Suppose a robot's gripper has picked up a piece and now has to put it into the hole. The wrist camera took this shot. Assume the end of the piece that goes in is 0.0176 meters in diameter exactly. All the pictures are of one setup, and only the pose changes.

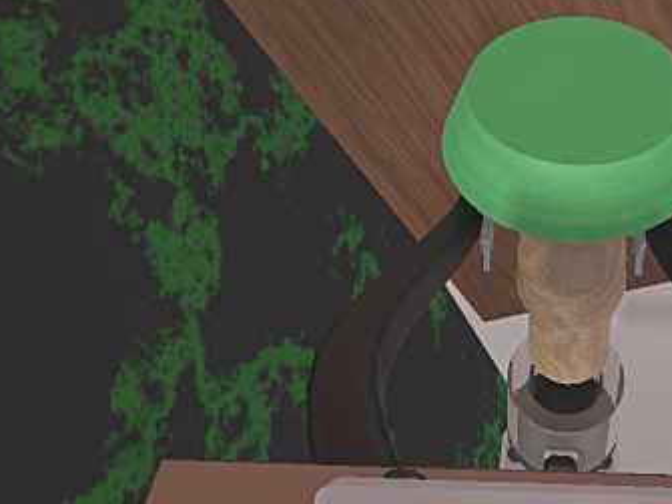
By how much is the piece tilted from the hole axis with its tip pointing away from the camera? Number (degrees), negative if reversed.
0

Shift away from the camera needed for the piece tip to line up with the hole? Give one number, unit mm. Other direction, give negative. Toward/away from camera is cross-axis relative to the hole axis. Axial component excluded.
+5

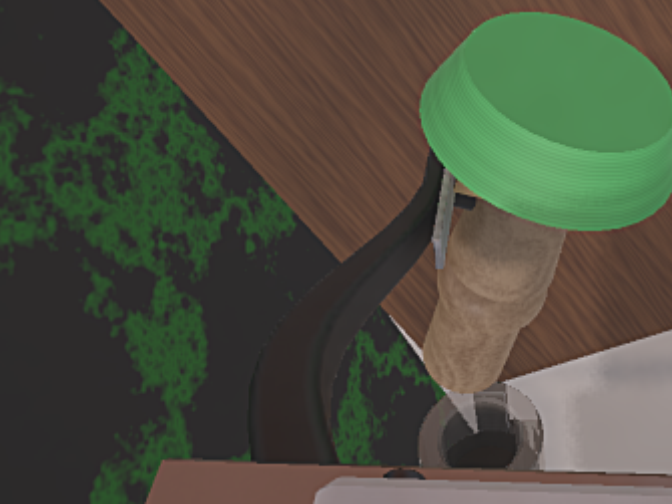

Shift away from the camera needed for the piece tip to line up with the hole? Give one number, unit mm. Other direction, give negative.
-4

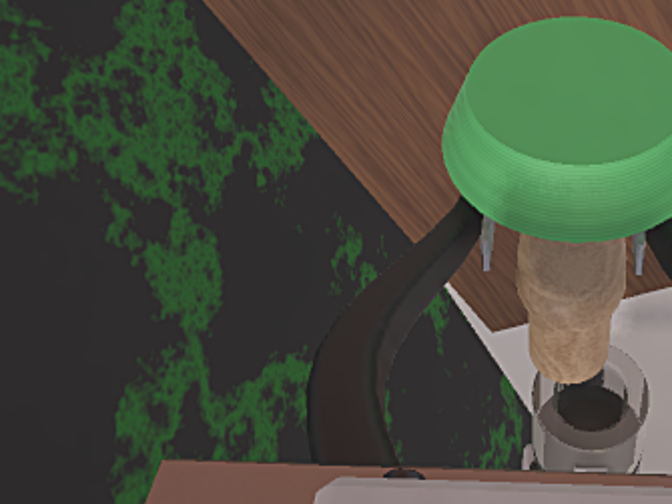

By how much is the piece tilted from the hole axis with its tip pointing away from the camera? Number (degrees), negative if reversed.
0

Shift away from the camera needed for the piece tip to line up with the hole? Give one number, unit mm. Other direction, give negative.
+3

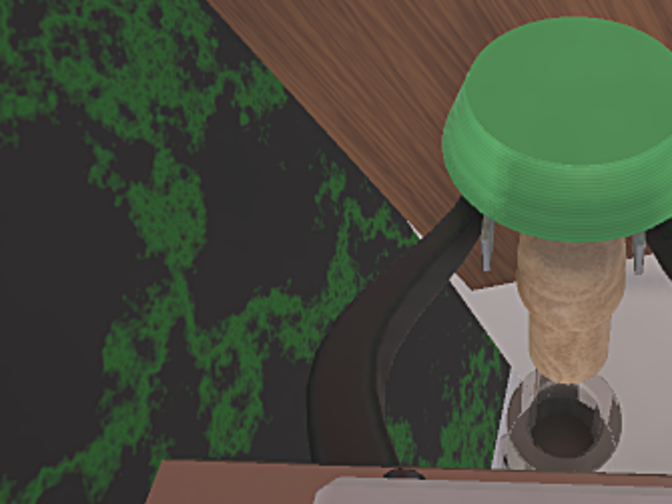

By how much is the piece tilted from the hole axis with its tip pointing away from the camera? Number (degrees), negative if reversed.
-5

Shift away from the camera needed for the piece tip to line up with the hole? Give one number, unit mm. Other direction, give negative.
-2

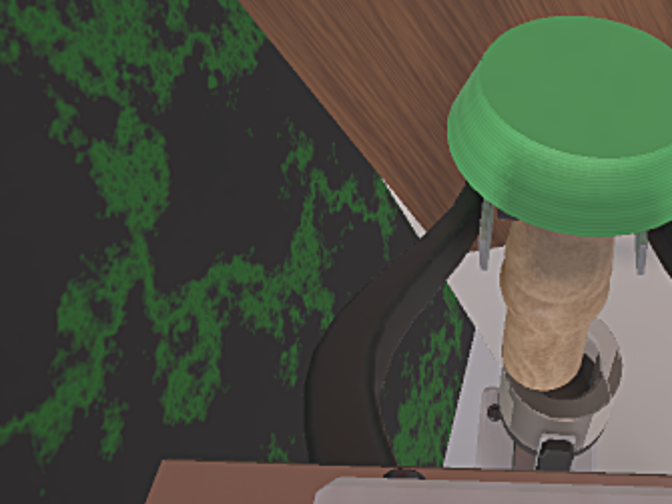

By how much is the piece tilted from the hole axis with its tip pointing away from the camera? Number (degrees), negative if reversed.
-8

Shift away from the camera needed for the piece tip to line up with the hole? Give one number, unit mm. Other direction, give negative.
+7

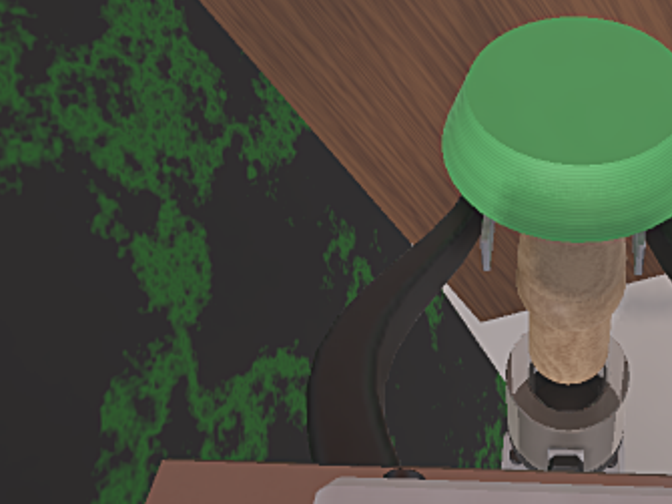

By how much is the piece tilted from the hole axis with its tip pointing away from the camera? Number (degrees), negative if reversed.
0

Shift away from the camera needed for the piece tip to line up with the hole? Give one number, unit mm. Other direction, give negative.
0

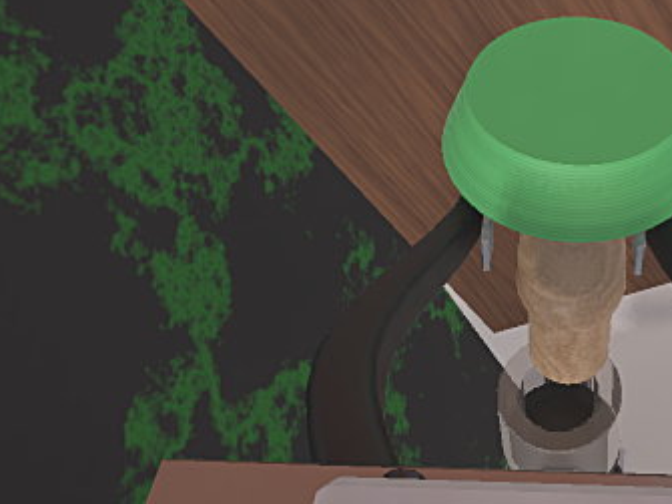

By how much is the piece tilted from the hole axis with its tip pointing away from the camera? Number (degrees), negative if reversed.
0

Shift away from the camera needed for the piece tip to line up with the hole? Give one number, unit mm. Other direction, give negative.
-4

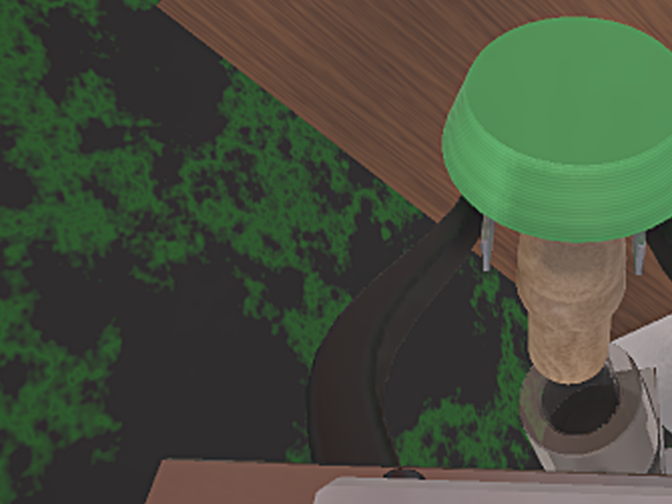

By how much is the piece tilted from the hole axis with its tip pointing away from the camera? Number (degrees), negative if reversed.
+6

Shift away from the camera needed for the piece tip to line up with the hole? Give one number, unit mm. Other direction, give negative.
-5
